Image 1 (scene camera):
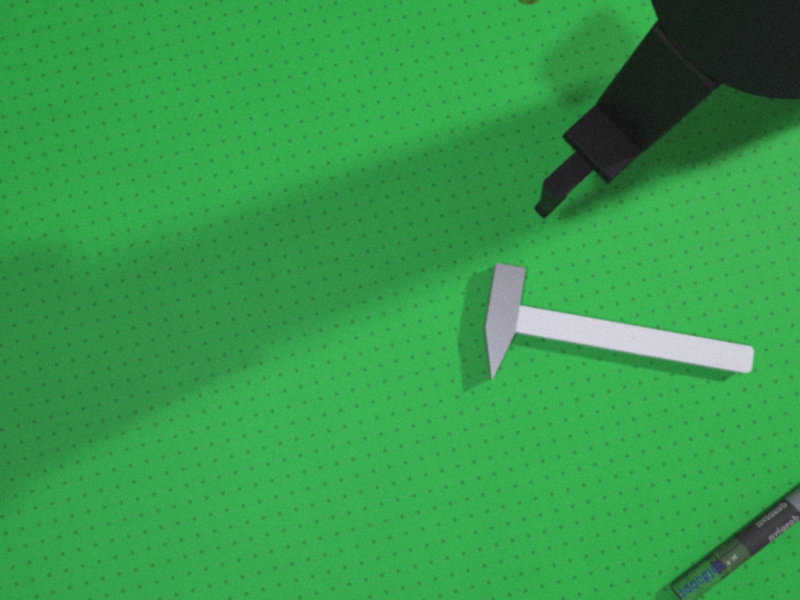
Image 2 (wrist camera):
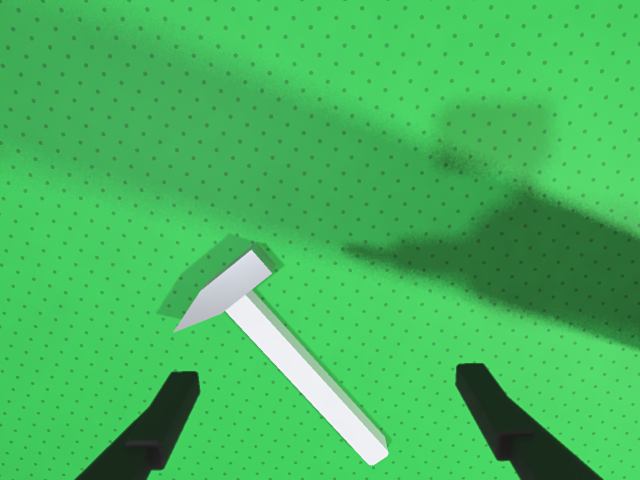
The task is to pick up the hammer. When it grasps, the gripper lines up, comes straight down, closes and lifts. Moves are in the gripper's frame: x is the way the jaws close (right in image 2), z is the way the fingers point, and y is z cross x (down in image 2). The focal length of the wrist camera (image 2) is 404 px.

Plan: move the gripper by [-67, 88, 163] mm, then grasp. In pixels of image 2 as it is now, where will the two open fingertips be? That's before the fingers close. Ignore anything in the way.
[185, 361] and [284, 359]

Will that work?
No
